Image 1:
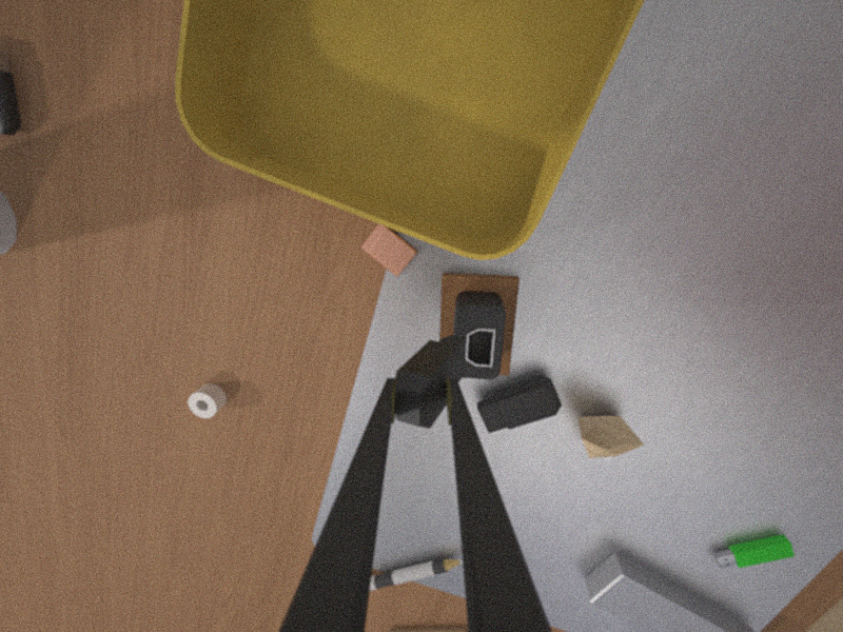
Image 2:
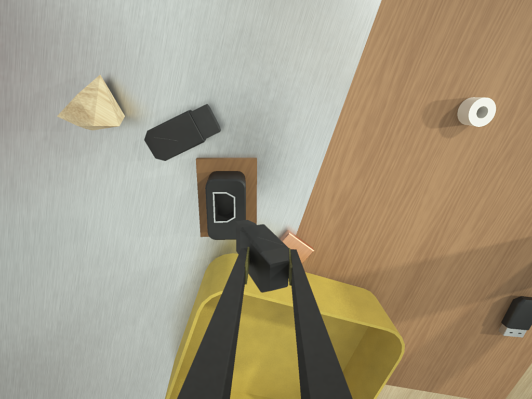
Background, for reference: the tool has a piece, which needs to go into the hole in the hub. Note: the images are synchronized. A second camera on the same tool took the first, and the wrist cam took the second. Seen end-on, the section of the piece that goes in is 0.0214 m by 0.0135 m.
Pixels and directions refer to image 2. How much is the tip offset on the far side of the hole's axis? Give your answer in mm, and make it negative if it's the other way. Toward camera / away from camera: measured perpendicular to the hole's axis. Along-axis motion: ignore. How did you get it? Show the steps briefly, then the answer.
Image 2: tip at [245, 234], hole at [224, 207]
Image 1: tip at [453, 353], hole at [479, 347]
Let g be the gap along the axis, d the offset away from image 2's camera, and s the offset to the right in image 2
s ≈ 15.7 mm
In image 2 it looks 15.9 mm out along the axis: 0.36 g + 0.93 d - 0.09 s = 15.9
In image 1 it looks 2.1 mm out along the axis: 0.41 g - 0.89 d - 0.19 s = 2.1
Solving: g = 28.7 mm, d = 7.5 mm
Answer: 7.5

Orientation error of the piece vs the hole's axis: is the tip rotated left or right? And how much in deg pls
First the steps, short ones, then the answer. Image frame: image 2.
Tip at [245, 234]
50 mm back along its center line: [277, 273]
If it were straight, that would be at [246, 278]
The difference has a component of 30.4 px right
At about 1.94 px/mm, that's 30.4 / 1.94 = 15.7 mm
Its back end leans asin(15.7 / 50) = 18° that way, so its tip points left
Answer: 18 deg left

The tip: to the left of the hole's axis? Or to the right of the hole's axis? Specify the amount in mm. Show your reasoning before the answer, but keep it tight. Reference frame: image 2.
Tip at [245, 234], hole at [224, 207]
Gap along the axis ≈ 28.5 mm
Pushed straight in, it lands at [245, 218]
Its miss has a component of 21.3 px right
Scale that way ≈ 1.35 px/mm
Offset = 21.3 / 1.35 = 15.8 mm
Answer: 15.8 mm right

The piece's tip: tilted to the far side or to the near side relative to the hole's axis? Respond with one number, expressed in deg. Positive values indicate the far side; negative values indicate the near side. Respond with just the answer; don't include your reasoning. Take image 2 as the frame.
2

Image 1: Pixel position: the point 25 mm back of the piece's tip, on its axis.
[434, 375]

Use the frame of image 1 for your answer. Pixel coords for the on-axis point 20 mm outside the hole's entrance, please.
[481, 363]

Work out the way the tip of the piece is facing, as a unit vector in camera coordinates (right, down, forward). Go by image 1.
[0.42, -0.32, 0.85]

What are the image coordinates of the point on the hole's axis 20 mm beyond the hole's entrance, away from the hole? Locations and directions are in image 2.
[222, 218]

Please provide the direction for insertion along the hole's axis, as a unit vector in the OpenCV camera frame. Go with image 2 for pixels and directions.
[-0.08, -0.33, 0.94]

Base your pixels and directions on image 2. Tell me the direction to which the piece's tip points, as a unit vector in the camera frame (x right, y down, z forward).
[-0.39, -0.30, 0.87]

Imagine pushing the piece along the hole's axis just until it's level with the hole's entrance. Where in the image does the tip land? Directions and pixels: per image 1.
[454, 332]

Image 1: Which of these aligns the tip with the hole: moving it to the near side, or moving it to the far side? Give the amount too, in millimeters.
9.6 mm to the far side

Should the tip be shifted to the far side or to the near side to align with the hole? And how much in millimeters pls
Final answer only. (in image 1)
9.6 mm to the far side

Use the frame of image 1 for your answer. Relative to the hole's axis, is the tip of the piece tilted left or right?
Right
